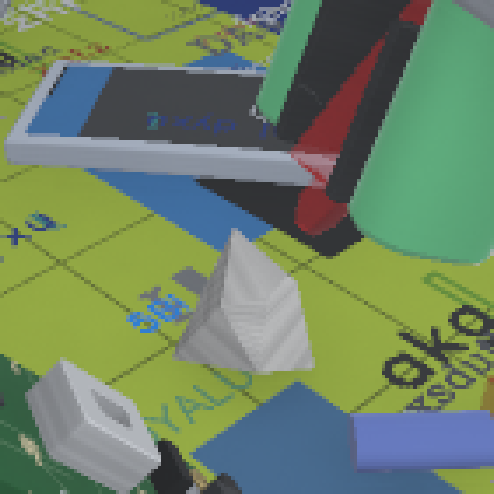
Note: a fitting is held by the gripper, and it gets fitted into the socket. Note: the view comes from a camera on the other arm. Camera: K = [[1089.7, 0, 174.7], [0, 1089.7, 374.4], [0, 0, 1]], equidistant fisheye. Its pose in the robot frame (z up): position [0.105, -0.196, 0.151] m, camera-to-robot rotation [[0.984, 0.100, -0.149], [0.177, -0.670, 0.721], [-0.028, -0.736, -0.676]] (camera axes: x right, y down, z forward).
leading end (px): (304,229)
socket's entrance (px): (112,409)
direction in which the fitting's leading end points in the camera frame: [-0.60, 0.74, 0.29]
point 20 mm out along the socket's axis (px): (218,310)
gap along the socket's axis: 36 mm
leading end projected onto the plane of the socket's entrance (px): (113,409)
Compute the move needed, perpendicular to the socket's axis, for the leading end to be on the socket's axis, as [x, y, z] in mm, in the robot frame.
[0.0, 0.0, 0.0]
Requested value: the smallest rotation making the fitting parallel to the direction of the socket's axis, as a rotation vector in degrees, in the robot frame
[-2, 7, -3]
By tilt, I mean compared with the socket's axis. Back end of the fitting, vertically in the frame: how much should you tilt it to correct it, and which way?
7.6°, down
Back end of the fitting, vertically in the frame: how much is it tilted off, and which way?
7.6°, up
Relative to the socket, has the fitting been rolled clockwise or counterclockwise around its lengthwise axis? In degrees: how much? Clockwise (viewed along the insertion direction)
Hard to tell from this view: probably between 18.0 deg counterclockwise and 48.0 deg counterclockwise. I'd look again from closer, or from another side.
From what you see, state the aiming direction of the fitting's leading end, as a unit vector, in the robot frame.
[-0.56, -0.39, -0.73]
